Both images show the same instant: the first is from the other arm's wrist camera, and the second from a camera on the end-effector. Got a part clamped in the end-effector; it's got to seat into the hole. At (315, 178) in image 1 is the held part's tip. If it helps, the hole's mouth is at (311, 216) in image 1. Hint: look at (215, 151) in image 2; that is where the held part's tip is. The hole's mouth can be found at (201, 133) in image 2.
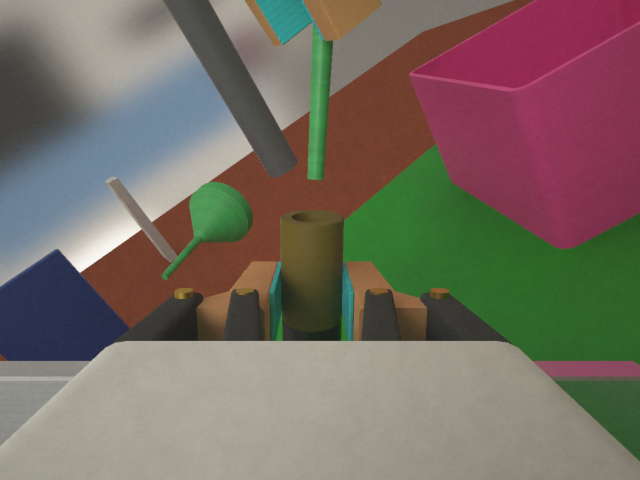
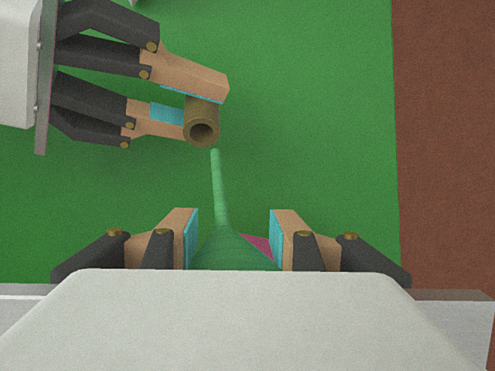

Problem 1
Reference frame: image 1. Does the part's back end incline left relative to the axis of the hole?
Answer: no
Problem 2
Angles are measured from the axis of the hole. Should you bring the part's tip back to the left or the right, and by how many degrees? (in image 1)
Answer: The right, 2.9°
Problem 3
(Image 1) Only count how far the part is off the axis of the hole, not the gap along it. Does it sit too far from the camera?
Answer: Yes.
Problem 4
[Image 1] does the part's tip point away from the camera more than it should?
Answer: no
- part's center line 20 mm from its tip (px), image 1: (318, 115)
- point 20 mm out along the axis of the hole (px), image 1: (311, 152)
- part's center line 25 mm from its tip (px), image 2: (219, 188)
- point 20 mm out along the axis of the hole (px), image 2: (201, 157)
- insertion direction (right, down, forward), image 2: [-0.07, -0.73, 0.68]
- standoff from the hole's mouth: 11 mm
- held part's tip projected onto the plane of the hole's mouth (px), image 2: (214, 139)
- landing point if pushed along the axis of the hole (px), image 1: (315, 210)
